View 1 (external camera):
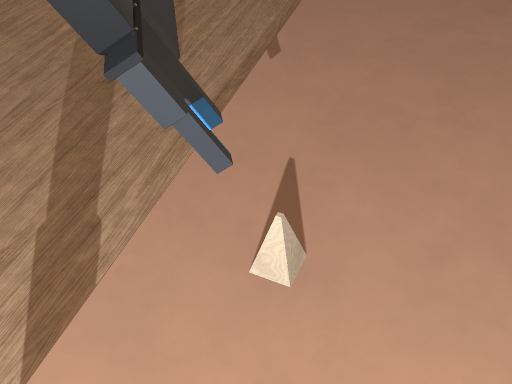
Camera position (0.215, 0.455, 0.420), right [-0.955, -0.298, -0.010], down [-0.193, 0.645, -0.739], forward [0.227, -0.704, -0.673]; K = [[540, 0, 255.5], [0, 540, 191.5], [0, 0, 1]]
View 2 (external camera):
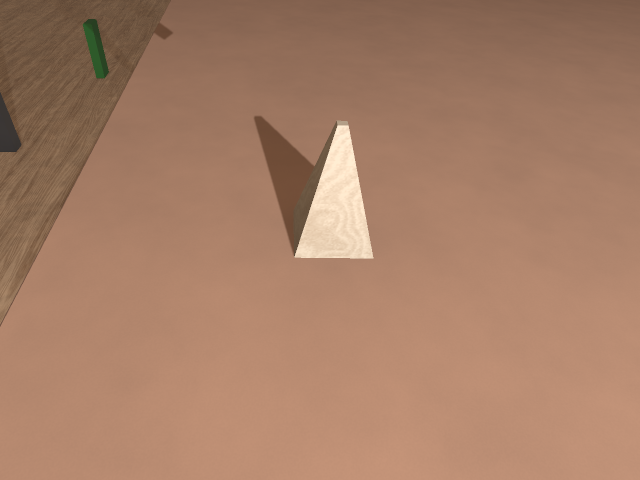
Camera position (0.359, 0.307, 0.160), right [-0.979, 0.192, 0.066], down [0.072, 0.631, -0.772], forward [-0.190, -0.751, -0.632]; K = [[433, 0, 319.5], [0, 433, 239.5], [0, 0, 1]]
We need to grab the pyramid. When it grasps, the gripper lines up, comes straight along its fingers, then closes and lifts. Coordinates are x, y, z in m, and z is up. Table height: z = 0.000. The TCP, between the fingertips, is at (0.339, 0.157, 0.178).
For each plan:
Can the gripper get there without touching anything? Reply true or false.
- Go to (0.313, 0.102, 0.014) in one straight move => false
